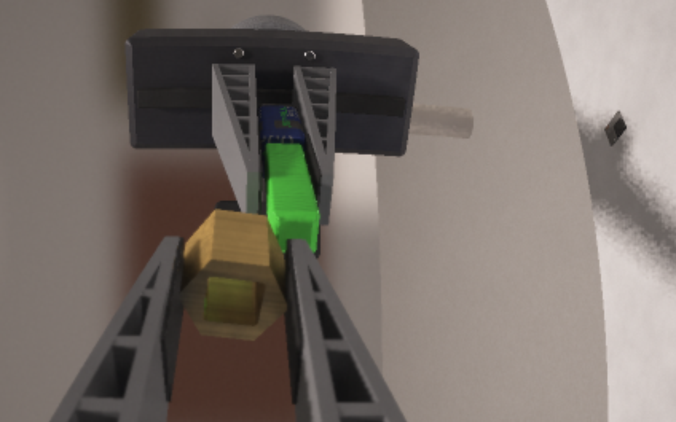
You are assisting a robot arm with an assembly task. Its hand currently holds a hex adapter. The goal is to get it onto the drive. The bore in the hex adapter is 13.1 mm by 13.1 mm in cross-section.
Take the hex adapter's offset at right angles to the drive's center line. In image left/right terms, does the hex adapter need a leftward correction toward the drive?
No
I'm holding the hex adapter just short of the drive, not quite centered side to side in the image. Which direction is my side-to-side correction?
Rightward.
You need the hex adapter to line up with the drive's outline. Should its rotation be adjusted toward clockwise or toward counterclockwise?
It should be adjusted toward counterclockwise.
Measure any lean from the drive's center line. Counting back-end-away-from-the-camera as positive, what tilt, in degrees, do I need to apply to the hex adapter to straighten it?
-3.2 degrees
